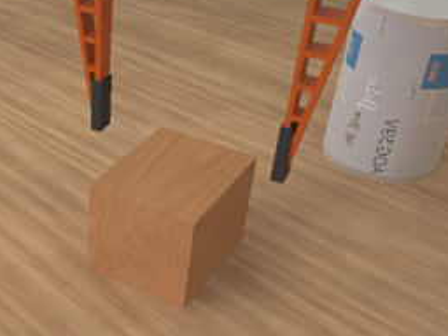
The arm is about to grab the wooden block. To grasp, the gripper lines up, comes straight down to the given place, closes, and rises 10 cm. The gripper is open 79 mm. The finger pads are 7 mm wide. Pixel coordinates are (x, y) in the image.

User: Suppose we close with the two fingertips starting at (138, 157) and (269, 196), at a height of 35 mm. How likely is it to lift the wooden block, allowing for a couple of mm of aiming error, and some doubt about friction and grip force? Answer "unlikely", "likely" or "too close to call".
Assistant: likely
